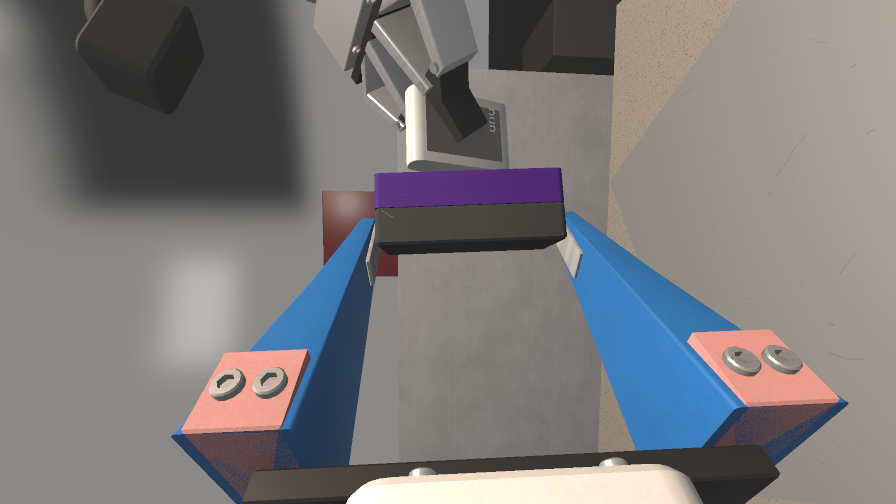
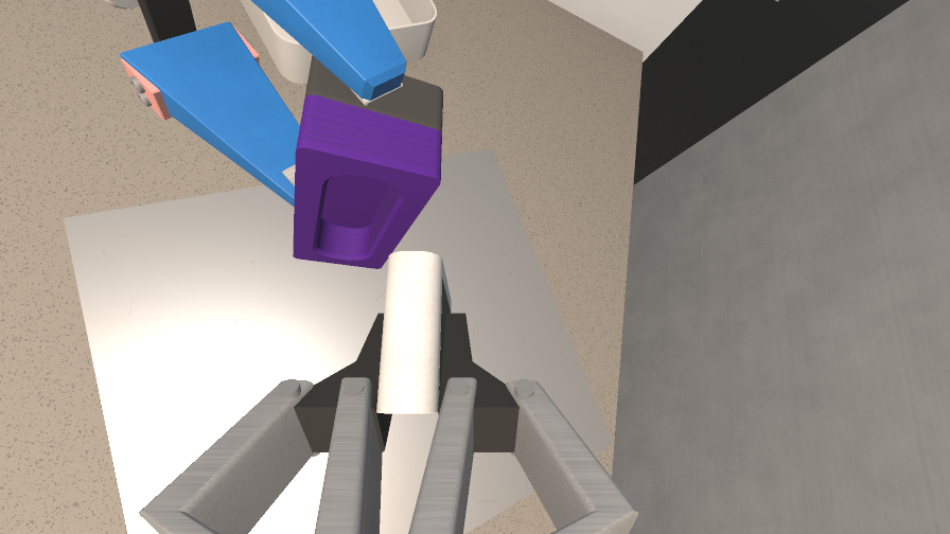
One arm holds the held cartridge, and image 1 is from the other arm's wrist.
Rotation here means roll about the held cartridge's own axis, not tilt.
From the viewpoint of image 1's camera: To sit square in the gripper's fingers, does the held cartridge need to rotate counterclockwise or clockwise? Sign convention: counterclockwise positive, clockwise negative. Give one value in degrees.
0
